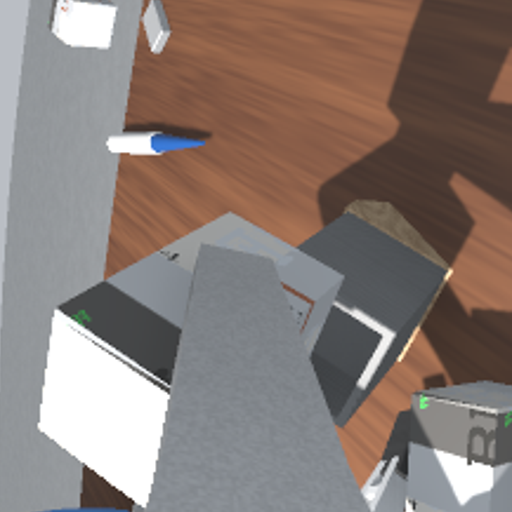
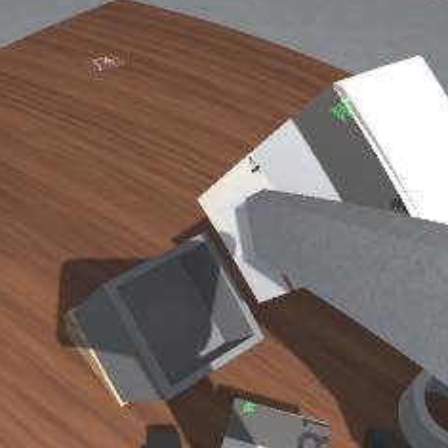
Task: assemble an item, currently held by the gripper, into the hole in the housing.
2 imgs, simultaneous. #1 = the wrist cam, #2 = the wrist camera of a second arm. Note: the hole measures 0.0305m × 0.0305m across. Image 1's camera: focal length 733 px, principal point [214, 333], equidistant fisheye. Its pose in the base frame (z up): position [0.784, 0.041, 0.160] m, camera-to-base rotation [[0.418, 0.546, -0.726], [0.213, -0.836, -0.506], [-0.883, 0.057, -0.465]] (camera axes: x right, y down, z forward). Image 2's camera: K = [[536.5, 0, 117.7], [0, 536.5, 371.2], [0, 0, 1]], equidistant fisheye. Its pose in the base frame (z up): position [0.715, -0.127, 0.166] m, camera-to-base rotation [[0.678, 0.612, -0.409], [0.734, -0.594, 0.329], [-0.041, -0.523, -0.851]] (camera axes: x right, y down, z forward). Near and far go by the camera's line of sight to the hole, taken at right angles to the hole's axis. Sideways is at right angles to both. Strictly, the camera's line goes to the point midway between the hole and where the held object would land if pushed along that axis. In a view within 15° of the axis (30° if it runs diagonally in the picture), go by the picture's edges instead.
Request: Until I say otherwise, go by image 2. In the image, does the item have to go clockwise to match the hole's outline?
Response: Yes.
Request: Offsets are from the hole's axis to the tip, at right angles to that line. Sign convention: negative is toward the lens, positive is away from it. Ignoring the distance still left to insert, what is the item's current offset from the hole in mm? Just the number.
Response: 22
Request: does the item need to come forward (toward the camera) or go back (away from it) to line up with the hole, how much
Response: forward, 22 mm
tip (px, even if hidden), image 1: [268, 295]
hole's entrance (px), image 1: [311, 347]
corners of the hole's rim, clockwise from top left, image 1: [283, 272], [383, 336], [337, 418], [247, 357]
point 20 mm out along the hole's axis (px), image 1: [275, 382]
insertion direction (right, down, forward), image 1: [0.54, -0.41, 0.74]
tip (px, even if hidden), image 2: [268, 227]
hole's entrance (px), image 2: [188, 311]
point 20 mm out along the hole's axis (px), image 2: [220, 298]
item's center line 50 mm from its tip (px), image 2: [401, 151]
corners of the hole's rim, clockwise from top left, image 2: [115, 287], [204, 241], [255, 334], [171, 387]
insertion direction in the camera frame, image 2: [-0.26, 0.07, 0.96]
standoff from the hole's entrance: 22 mm
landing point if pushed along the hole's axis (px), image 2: [230, 249]
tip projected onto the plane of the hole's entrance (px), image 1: [310, 263]
